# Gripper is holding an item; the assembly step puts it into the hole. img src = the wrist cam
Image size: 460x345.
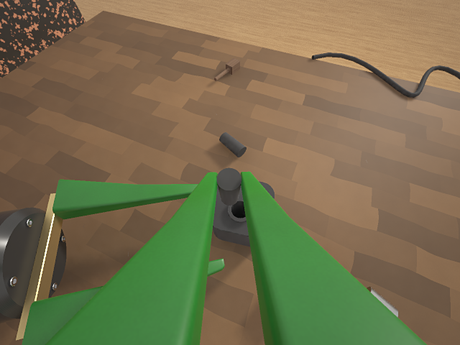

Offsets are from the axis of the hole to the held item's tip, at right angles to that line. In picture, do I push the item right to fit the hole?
Yes

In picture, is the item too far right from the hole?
No

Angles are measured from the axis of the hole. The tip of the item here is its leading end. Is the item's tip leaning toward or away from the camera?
It's leaning away from the camera.

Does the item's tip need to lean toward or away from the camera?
It needs to lean toward the camera.

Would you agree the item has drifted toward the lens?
No
